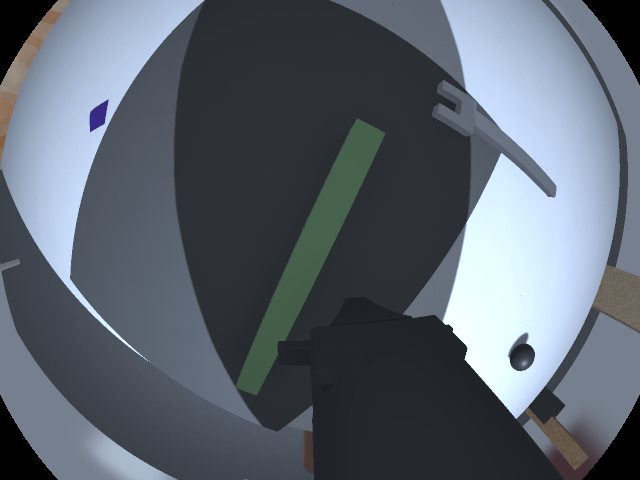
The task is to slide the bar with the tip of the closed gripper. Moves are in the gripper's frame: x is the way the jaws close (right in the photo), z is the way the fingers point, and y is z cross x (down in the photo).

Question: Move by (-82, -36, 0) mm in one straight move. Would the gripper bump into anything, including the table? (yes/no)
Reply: yes
